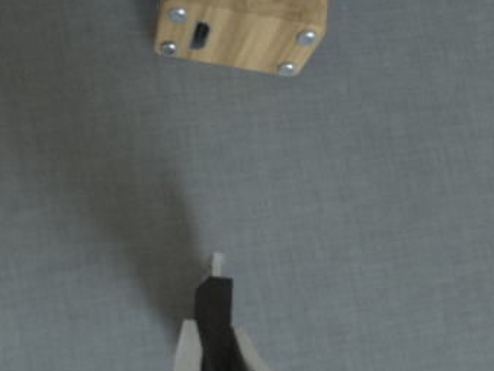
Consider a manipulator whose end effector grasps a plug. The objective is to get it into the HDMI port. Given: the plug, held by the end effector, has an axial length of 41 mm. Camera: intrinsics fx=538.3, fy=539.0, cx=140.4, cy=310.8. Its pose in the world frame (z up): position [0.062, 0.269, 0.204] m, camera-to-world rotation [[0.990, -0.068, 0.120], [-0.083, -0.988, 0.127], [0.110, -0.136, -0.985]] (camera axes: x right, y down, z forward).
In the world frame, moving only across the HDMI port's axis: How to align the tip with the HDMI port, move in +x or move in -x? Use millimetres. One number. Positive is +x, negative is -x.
-13

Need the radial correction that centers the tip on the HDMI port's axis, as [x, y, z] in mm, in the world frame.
[-12.5, 2.5, 1.3]

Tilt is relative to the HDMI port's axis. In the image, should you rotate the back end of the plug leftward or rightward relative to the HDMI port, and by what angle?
Leftward, 2°

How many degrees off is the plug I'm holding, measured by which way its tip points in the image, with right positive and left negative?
-2°

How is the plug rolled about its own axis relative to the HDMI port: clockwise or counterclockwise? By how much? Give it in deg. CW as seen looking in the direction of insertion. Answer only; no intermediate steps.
1 degree clockwise

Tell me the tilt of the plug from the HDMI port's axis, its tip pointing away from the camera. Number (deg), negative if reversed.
3

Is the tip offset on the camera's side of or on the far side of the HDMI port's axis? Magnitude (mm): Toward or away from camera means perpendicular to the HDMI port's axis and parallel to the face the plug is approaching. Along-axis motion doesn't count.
4 mm to the far side

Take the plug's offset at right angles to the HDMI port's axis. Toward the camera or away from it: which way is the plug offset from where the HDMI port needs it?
Away

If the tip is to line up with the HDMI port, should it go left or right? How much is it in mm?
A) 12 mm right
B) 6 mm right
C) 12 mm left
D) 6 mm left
C

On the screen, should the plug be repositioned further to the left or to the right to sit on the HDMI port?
It should be repositioned further to the left.

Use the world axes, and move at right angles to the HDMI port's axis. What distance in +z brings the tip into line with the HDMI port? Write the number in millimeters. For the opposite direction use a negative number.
1

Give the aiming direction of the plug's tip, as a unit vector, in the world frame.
[0.17, 0.98, -0.07]

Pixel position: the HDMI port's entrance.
(200,36)

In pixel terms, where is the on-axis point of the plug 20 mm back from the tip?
(211,316)

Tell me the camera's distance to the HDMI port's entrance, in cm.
21.6 cm

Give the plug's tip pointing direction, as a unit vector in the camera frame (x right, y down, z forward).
[0.08, -0.97, 0.21]

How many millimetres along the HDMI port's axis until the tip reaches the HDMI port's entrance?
79 mm

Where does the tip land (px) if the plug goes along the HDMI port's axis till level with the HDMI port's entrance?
(234,44)
